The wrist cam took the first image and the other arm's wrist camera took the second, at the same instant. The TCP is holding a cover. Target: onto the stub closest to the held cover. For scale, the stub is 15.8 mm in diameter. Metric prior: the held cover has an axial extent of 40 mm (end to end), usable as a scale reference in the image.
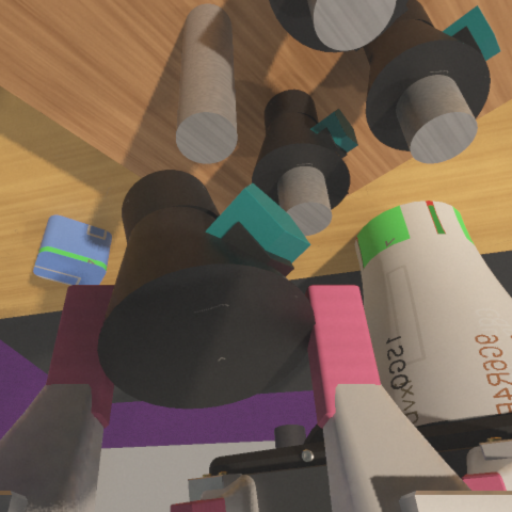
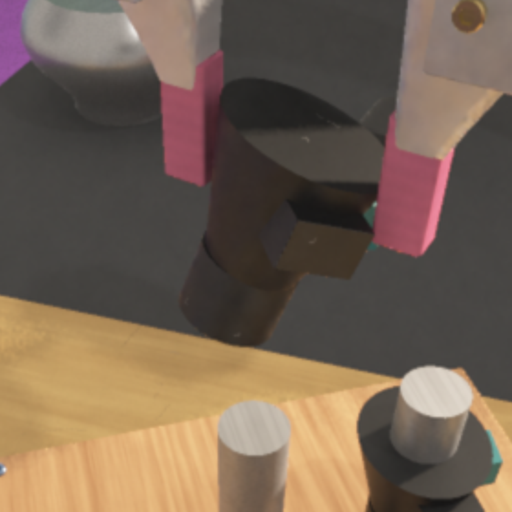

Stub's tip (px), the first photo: [206, 139]
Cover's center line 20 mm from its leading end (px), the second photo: [264, 230]
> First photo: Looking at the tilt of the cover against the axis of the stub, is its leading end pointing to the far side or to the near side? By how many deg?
15 degrees to the far side
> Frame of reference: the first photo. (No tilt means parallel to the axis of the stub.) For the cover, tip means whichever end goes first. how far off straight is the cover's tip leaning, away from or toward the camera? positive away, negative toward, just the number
+15°
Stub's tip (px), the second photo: [254, 427]
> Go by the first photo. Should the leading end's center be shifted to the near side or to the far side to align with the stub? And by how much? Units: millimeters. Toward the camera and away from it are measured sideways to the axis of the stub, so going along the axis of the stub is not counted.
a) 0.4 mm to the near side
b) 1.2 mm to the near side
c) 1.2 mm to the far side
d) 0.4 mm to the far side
c
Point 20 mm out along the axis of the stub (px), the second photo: [257, 360]
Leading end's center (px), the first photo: [167, 211]
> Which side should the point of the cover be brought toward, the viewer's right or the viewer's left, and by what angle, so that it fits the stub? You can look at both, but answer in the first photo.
The viewer's right, 14°
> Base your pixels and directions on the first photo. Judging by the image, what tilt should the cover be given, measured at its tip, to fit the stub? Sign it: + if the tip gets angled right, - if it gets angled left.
14°
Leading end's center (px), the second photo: [225, 314]
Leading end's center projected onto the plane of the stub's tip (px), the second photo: [225, 407]
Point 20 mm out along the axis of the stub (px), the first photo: [205, 195]
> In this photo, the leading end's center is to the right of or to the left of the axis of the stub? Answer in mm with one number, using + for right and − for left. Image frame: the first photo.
-8.5
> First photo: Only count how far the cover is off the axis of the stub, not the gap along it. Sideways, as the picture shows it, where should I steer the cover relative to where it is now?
Further right
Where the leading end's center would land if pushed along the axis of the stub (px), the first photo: [173, 133]
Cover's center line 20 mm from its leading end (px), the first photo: [186, 267]
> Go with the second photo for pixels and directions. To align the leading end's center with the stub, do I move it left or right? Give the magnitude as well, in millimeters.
6.3 mm right
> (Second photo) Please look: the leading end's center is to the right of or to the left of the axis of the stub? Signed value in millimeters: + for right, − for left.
-6.3
